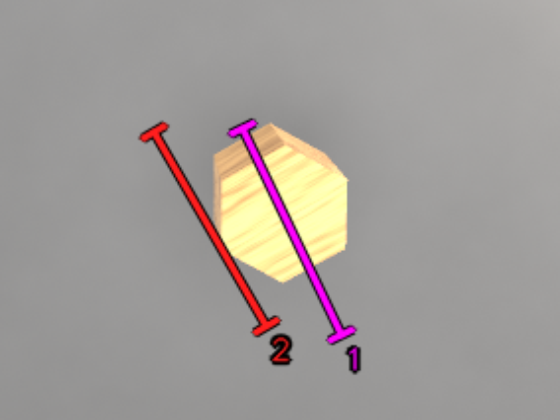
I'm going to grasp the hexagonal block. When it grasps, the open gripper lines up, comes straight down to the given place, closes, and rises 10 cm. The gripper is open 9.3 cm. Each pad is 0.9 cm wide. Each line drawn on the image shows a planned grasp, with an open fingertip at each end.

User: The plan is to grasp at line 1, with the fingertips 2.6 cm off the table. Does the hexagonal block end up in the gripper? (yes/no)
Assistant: yes
